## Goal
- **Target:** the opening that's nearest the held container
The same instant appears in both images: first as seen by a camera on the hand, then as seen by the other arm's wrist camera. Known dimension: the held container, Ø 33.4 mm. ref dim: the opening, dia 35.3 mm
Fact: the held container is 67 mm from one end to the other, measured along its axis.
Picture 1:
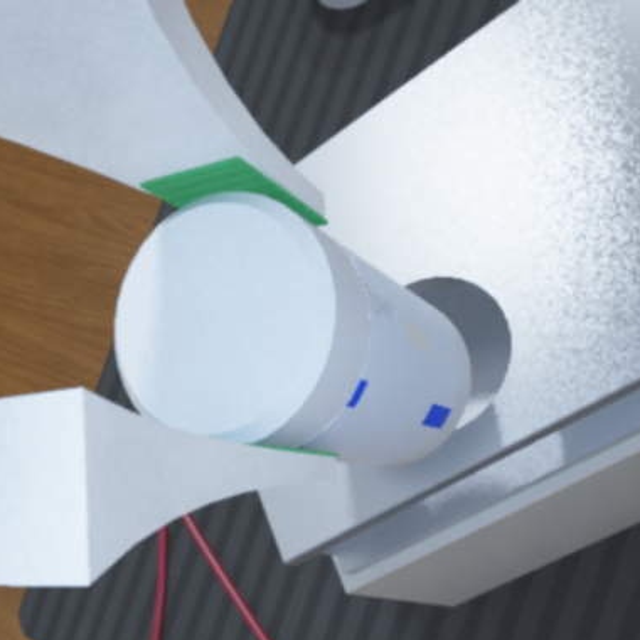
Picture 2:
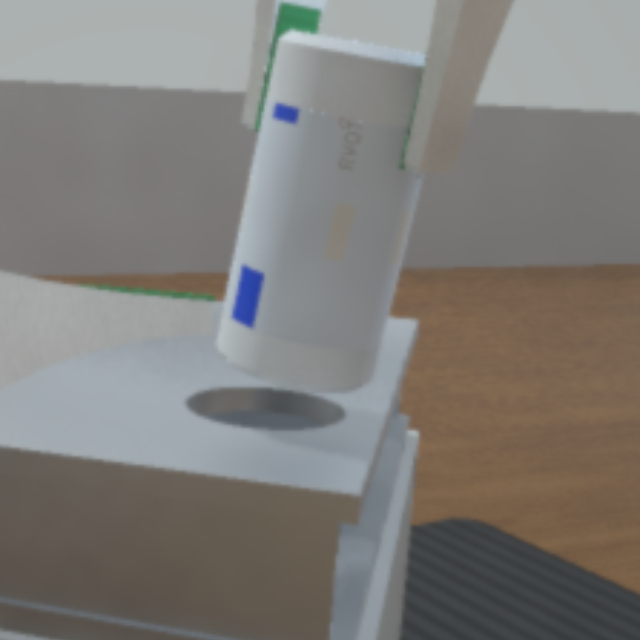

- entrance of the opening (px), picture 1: (428, 355)
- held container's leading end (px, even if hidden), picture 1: (391, 383)
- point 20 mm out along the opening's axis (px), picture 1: (394, 323)
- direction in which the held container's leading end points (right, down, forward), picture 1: [0.46, 0.01, 0.89]
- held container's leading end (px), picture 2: (292, 367)
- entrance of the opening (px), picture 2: (265, 407)
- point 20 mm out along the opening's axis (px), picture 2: (271, 318)
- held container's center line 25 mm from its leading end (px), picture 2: (318, 253)
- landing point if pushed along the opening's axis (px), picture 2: (288, 418)
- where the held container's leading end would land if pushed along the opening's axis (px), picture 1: (410, 397)

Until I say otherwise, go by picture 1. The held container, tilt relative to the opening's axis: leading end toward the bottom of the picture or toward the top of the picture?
up

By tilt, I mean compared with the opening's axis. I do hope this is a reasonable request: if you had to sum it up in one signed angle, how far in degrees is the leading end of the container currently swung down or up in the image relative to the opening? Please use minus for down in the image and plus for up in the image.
+9°

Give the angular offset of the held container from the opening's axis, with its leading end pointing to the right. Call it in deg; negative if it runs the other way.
-1

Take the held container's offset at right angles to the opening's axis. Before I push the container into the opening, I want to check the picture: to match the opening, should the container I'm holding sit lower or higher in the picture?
higher

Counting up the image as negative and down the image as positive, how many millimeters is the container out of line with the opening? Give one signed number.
+8.7 mm

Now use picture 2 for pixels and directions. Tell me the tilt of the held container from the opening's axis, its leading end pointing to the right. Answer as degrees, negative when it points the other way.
-8

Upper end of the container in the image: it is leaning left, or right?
right
